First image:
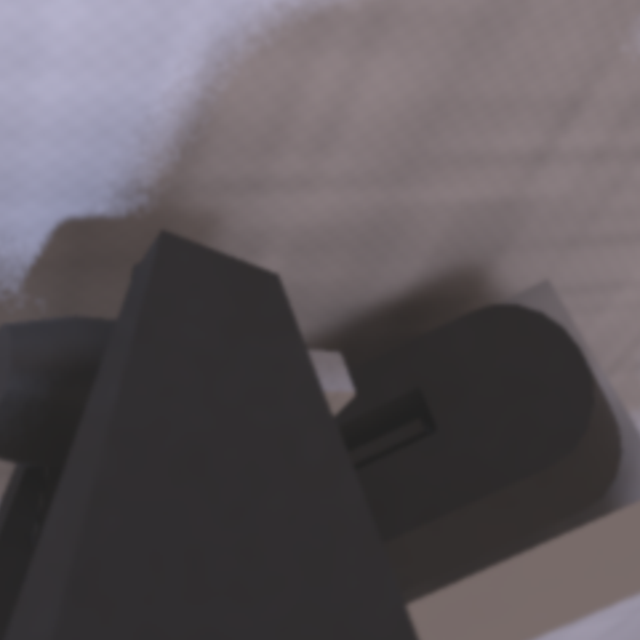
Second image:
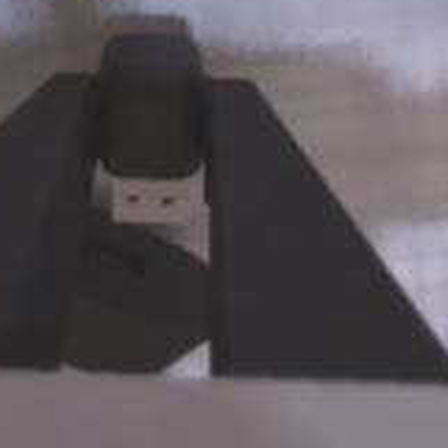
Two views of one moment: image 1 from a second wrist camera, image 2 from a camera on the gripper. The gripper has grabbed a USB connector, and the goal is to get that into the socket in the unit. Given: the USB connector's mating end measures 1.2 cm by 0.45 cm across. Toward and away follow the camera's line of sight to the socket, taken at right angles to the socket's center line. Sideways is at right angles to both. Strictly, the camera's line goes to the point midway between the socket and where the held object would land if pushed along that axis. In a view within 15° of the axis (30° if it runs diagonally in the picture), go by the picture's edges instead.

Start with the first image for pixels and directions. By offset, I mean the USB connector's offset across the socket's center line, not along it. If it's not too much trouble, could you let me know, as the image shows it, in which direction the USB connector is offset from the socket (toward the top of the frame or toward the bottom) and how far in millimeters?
Toward the bottom of the frame, 1.1 mm

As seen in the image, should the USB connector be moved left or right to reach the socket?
Right

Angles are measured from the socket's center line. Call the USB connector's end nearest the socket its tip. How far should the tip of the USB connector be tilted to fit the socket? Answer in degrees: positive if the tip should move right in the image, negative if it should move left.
-33°

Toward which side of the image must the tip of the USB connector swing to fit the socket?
Left

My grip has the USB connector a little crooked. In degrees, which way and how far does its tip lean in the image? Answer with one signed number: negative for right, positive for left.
-33°

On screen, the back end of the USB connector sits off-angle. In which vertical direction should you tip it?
Up
